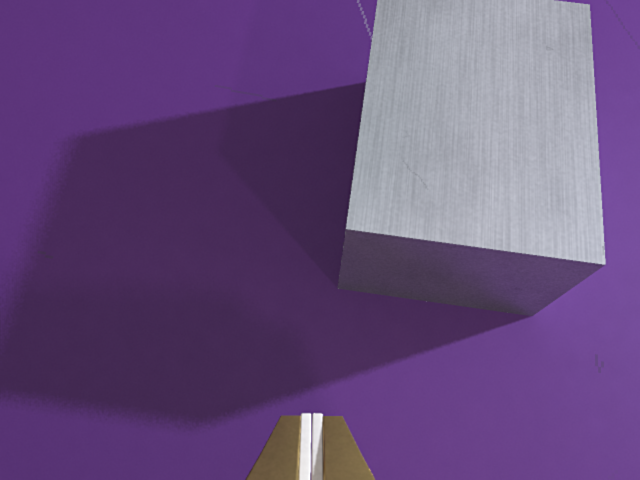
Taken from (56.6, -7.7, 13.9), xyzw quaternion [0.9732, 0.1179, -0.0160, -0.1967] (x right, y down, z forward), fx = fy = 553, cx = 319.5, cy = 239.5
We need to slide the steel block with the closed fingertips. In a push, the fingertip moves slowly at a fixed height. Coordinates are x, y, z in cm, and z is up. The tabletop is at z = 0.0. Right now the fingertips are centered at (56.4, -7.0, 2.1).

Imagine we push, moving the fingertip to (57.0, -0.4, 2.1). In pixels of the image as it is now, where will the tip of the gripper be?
(398, 164)

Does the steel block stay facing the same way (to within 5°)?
No

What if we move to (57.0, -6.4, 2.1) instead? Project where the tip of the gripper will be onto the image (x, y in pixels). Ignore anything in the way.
(348, 408)

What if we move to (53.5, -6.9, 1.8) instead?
(179, 396)

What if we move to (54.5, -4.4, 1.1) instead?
(262, 303)
